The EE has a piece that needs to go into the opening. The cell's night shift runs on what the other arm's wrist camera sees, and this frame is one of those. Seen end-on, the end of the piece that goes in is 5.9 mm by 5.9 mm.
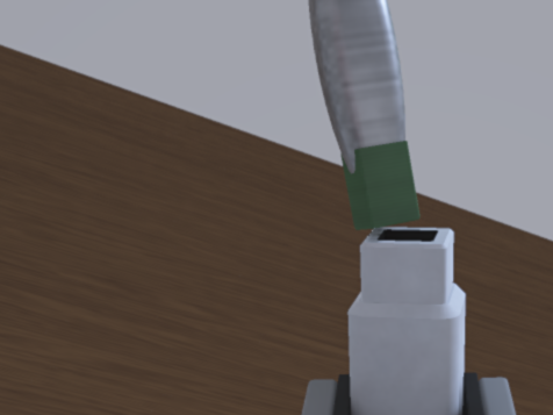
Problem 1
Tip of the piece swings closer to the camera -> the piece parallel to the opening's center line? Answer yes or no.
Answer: No

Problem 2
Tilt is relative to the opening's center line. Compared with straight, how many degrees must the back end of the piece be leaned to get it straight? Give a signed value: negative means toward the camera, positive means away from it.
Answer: -9°

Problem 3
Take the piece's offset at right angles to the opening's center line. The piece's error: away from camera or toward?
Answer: Away from the camera.

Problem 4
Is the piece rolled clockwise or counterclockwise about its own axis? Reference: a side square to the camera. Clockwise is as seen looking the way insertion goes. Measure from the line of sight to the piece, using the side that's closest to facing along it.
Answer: Counterclockwise

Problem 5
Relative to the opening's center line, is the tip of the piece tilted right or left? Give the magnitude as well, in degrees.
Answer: Right, 10°

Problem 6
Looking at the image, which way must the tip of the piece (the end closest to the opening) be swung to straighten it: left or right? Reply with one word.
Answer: left

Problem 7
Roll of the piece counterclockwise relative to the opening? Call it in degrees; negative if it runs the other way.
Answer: 31
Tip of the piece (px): x=387, y=224
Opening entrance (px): x=408, y=235
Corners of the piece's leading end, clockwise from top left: x=354, y=230, x=401, y=221, x=421, y=219, x=372, y=229
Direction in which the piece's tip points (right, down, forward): [0.18, 0.96, 0.24]

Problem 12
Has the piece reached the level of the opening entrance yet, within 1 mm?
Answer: Yes
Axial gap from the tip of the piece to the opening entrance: 1.0 mm
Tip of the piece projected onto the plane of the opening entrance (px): x=387, y=233
